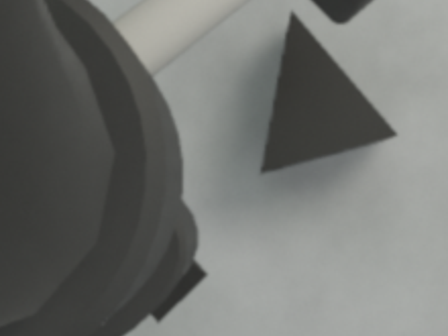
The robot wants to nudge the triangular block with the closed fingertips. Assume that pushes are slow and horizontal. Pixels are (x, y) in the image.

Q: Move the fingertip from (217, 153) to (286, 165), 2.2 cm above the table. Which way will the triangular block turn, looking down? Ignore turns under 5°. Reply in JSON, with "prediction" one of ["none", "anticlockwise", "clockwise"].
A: {"prediction": "anticlockwise"}

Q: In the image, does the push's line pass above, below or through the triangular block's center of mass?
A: Below it

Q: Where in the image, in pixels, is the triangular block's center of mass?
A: (313, 110)

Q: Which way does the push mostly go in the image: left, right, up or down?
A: right
